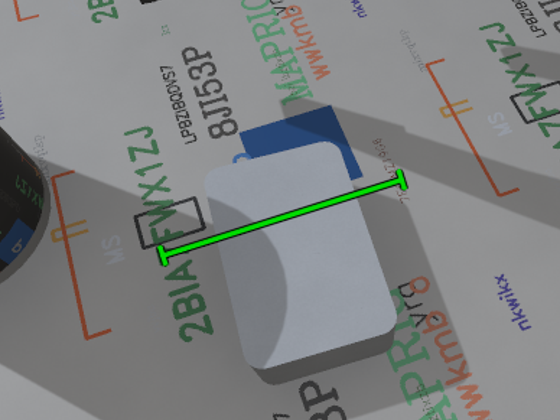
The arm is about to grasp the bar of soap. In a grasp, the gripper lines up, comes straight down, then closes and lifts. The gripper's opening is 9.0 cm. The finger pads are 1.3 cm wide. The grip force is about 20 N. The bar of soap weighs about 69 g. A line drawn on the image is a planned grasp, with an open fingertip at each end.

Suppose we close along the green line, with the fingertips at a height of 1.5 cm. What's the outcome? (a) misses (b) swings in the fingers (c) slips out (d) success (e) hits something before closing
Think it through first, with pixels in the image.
Open fingertips: (162, 255) and (401, 179)
Way in: clear.
The fingers overlap it by 0.8 cm from their tips.
Width at the pads: 5.0 cm
Once gripped, the pads press on it head-on.
Weight: about 69 g
Center of mass: (300, 260), 1.7 cm horizontally from the middle of where it's gripped
The pads can hold that.
Answer: d
